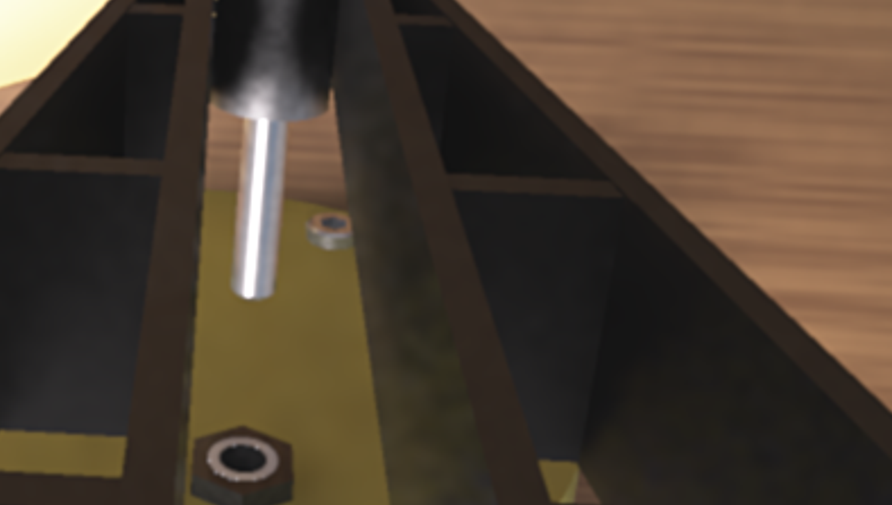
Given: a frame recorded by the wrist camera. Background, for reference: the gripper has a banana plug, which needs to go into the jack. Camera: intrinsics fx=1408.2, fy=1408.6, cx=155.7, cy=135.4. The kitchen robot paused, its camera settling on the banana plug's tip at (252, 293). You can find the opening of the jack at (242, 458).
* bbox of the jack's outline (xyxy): [218, 444, 267, 474]
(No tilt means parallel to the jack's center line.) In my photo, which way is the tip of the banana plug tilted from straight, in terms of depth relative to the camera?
Toward the camera
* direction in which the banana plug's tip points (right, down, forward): [-0.05, 0.94, 0.32]
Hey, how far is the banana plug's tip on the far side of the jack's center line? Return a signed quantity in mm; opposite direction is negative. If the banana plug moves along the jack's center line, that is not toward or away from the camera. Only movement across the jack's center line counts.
0
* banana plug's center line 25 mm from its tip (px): (275, 22)
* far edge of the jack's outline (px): (243, 444)
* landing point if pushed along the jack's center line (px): (242, 459)
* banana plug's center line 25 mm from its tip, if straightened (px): (268, 28)
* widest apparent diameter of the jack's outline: 49 px
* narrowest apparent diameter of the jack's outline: 30 px
